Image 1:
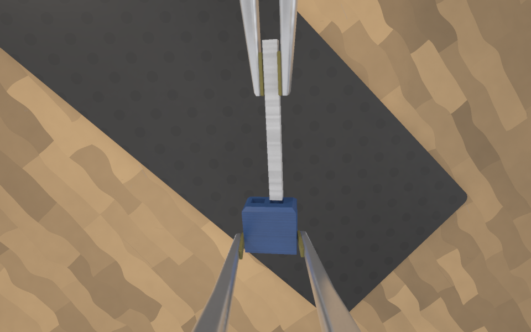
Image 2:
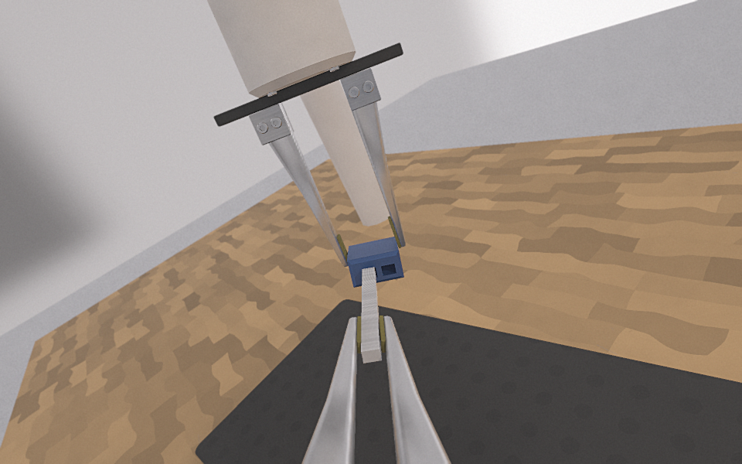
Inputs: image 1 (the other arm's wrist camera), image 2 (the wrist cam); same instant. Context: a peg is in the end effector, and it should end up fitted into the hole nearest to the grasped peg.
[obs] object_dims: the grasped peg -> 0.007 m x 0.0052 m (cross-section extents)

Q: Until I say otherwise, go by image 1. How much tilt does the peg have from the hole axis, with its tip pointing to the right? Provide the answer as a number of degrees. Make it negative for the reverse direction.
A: 0
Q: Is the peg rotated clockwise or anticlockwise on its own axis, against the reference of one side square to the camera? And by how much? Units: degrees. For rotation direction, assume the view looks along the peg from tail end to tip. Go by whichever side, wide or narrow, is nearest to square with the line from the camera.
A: Can't tell exactly from this view: somewhere between 18° clockwise and 20° anticlockwise. I'd look again from closer, or from another side.
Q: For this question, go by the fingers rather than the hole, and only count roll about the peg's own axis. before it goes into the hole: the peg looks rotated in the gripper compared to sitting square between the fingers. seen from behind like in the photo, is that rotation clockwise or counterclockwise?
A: counterclockwise
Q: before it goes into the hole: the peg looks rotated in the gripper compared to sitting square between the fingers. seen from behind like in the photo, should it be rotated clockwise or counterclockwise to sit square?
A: clockwise
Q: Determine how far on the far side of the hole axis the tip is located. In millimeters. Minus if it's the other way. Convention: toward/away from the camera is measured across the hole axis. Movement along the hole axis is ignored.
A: -2.0
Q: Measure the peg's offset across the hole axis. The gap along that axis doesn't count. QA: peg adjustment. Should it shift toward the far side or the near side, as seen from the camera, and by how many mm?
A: Far side, 2.0 mm
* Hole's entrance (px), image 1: (276, 201)
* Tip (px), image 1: (276, 198)
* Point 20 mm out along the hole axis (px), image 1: (275, 168)
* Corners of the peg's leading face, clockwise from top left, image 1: (271, 196), (283, 196), (282, 200), (269, 200)
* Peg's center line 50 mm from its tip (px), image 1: (273, 110)
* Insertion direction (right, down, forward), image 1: [0.05, 0.94, 0.33]
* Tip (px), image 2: (369, 272)
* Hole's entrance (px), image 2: (369, 273)
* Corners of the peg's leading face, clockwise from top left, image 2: (362, 269), (374, 267), (375, 275), (363, 277)
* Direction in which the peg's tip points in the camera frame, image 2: [-0.02, -0.28, 0.96]
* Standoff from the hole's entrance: 2.8 mm
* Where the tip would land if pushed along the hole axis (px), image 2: (368, 270)
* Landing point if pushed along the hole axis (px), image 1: (276, 202)
